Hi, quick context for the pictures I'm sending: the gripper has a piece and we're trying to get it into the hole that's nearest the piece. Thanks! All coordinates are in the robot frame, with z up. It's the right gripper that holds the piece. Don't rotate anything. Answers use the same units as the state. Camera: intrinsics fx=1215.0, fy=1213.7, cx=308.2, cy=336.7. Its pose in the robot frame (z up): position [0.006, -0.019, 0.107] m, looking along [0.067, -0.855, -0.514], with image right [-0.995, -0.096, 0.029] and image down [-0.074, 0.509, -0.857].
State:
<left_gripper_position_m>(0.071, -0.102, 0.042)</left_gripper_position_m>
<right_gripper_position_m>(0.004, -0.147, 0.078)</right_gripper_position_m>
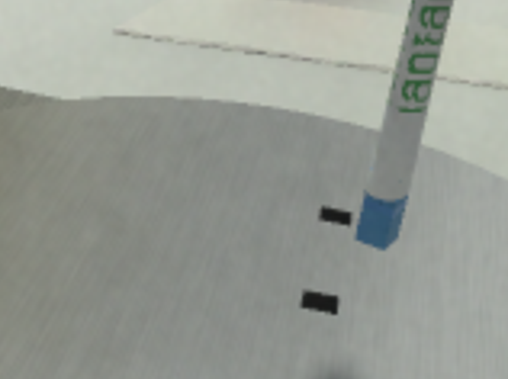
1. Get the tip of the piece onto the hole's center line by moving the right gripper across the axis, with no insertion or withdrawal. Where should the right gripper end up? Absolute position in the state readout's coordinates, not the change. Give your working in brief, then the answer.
Now at (0.004, -0.147, 0.078)
Move by (0.005, -0.001, 0.001)
x: 0.004 + 0.005 = 0.009
y: -0.147 - 0.001 = -0.148
z: 0.078 + 0.001 = 0.079
Answer: (0.009, -0.148, 0.079)
